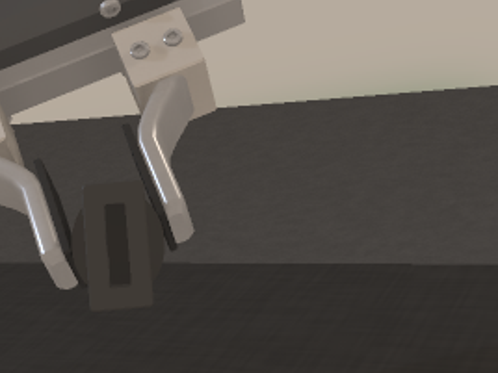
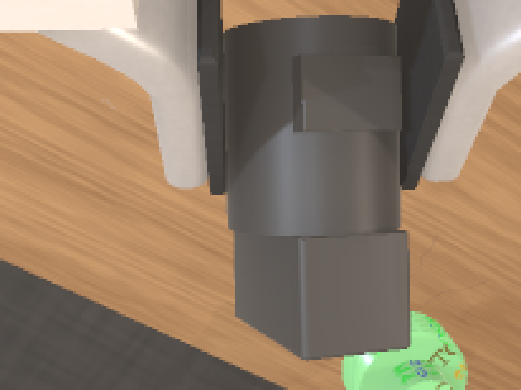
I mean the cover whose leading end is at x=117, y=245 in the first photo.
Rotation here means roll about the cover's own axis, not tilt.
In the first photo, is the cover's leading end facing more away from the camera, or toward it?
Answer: Toward
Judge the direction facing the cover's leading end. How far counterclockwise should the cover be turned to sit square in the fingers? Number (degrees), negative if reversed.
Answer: 17
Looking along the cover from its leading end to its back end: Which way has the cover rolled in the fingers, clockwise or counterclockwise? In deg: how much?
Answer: Clockwise, 17°
